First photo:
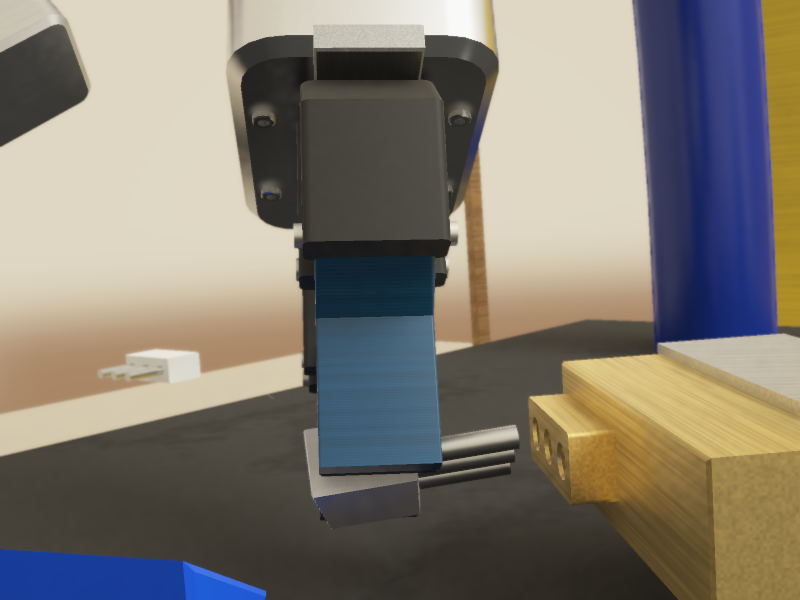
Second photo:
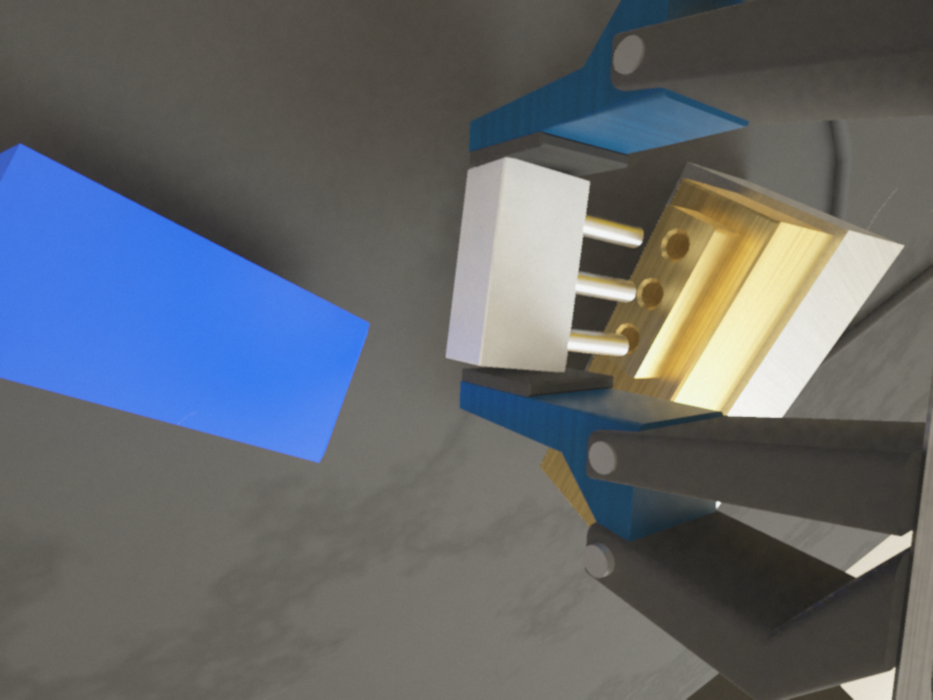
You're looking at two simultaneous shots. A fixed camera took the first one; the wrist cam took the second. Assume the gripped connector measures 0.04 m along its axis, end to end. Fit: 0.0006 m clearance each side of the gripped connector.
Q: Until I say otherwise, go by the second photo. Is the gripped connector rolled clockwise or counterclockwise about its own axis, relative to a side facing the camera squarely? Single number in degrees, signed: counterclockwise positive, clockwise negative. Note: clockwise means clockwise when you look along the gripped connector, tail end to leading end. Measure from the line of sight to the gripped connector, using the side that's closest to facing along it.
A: +7
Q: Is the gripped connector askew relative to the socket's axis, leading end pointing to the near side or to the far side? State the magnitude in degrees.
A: 4 degrees to the near side
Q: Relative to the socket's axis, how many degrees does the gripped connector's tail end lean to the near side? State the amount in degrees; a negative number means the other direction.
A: -4
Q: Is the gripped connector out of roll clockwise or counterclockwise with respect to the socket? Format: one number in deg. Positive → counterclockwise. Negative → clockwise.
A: +27
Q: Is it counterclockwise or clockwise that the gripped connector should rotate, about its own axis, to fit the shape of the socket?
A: Clockwise
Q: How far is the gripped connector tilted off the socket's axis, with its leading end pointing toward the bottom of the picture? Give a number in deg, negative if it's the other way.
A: +3
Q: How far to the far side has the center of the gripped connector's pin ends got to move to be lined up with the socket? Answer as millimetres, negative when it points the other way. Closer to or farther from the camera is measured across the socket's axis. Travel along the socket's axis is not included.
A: -0.2
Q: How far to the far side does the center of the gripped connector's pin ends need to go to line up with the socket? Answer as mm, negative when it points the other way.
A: -0.2
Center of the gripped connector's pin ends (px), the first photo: [512, 450]
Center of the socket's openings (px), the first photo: [548, 446]
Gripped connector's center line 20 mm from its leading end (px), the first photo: [416, 466]
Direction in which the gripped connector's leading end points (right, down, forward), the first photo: [0.99, -0.16, 0.03]
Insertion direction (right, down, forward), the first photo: [1.00, -0.07, 0.06]
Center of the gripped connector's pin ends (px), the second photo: [627, 291]
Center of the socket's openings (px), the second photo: [650, 294]
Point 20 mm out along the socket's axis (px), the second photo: [588, 288]
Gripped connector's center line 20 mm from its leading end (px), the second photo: [557, 278]
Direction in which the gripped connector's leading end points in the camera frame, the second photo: [0.86, 0.08, 0.50]
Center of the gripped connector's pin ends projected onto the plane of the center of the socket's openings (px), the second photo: [649, 293]
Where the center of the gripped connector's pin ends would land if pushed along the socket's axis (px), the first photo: [548, 447]
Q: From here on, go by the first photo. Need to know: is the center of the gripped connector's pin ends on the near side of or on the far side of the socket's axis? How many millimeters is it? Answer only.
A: 0.1 mm to the far side
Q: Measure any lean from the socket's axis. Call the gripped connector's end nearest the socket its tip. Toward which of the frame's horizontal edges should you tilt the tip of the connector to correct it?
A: Toward the bottom edge
